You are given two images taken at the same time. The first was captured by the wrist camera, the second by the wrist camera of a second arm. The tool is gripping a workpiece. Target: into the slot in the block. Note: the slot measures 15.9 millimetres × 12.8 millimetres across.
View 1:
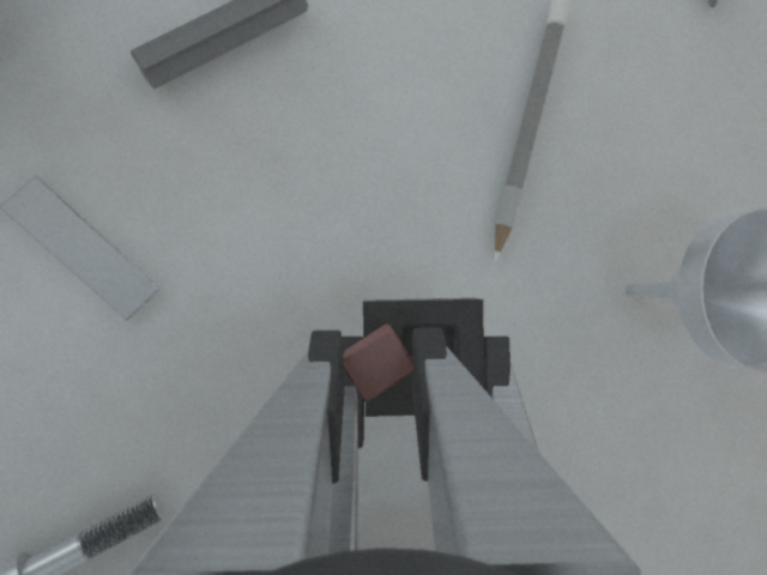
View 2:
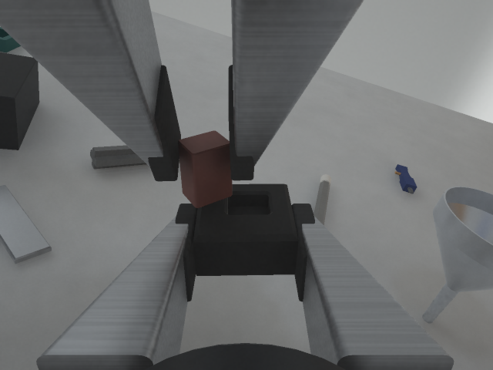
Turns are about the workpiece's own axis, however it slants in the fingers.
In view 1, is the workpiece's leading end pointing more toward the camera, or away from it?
away
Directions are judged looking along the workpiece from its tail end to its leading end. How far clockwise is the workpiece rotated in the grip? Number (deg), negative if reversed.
-31.8
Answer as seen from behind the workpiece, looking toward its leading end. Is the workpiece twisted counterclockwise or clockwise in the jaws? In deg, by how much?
counterclockwise, 31.8°
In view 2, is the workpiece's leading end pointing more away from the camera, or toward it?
away
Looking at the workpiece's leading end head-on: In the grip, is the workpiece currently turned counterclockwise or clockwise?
clockwise
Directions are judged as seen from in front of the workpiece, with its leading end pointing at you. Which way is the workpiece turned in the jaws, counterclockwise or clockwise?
clockwise
